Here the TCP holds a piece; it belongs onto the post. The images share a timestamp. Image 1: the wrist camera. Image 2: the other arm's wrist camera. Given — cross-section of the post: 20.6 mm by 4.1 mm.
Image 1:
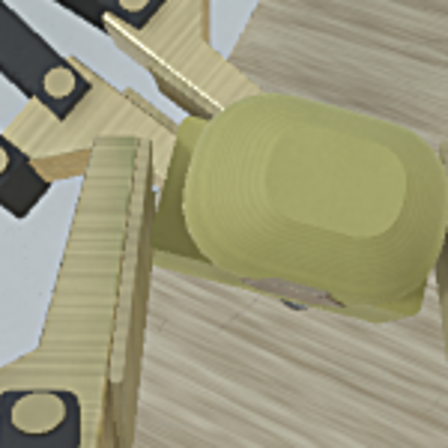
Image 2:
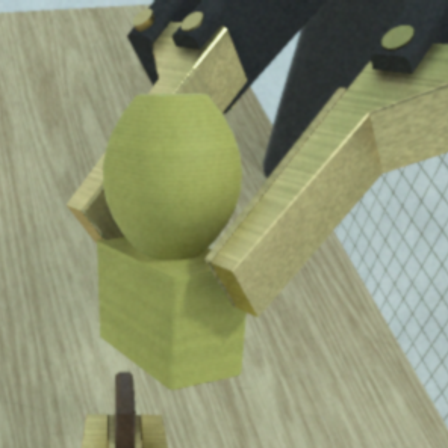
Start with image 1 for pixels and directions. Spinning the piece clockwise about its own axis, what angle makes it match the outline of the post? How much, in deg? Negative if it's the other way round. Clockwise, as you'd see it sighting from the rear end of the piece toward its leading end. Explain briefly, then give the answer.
Across its leading end, its midline runs from (160, 204) to (398, 267)
Matched to the post, that would run from (184, 158) to (375, 314)
So it's rolled about 25° anticlockwise
=> 25
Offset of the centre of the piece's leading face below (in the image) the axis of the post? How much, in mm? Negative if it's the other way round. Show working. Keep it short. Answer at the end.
Leading end at (280, 236), post at (329, 213)
Gap along the axis ≈ 9.3 mm
Pushed straight on, it lands at (273, 242)
Its miss has a component of 28.8 px toward the bottom of the picture
Scale that way ≈ 7.17 px/mm
Offset = 28.8 / 7.17 = 4.0 mm
=> 4.0
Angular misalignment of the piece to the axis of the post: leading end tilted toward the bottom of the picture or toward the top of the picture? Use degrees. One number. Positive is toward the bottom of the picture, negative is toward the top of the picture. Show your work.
Leading end at (280, 236)
30 mm back along its center line: (312, 205)
If it were straight, that would be at (306, 213)
The difference has a component of 7.9 px toward the top of the picture
At about 9.16 px/mm, that's 7.9 / 9.16 = 0.9 mm
Its rear end leans asin(0.9 / 30) = 2° that way, so its leading end points toward the bottom of the picture
=> 2
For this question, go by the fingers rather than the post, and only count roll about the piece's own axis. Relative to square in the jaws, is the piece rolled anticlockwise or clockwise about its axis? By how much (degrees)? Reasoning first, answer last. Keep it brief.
Across its leading end, its midline runs from (160, 204) to (398, 267)
Square in the fingers, that would run from (156, 233) to (401, 239)
So it's rolled about 14° clockwise
=> 14° clockwise
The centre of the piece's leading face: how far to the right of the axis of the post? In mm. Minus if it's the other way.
-7.8
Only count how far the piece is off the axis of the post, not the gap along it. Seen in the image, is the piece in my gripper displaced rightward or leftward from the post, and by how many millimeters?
Leftward, 7.8 mm
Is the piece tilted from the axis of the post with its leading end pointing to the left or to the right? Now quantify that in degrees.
1° left
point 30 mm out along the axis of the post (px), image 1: (364, 187)
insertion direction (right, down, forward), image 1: [-0.12, 0.10, 0.99]
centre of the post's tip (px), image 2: (125, 388)
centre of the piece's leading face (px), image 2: (165, 354)
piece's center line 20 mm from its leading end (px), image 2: (167, 255)
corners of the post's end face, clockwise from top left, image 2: (119, 371), (129, 371), (131, 407), (119, 407)
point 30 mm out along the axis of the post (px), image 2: (128, 246)
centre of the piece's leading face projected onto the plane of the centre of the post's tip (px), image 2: (163, 395)
